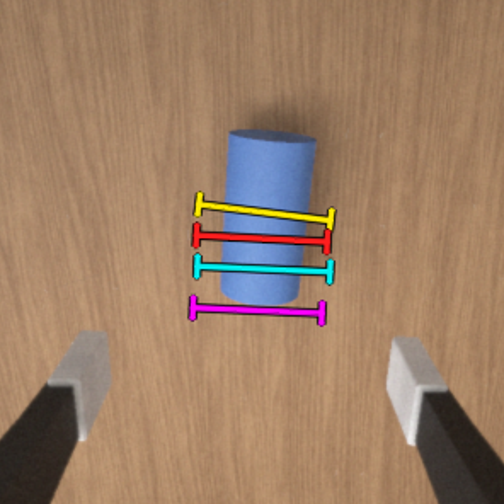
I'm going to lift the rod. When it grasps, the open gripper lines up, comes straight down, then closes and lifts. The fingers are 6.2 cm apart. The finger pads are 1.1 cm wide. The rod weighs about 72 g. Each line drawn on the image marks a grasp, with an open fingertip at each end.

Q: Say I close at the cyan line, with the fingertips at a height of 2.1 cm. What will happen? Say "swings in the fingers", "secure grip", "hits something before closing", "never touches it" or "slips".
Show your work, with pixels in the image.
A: Open fingertips: [197, 266] and [330, 271]
Way in: clear.
The fingers overlap it by 1.7 cm from their tips.
Width at the pads: 3.6 cm
Once gripped, the pads press on it about 5° from head-on.
Weight: about 72 g
Center of mass: [265, 216], 2.5 cm horizontally from the middle of where it's gripped
The pads can hold that.
Answer: secure grip
